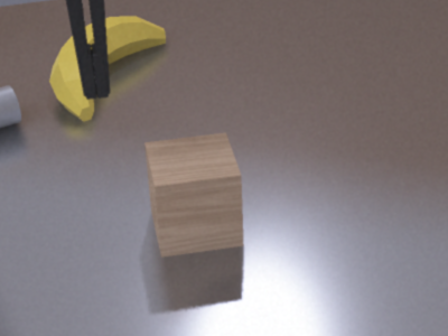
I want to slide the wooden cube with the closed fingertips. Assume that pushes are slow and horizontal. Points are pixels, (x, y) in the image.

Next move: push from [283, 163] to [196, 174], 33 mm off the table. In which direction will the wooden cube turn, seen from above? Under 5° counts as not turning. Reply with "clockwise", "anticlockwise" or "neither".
anticlockwise
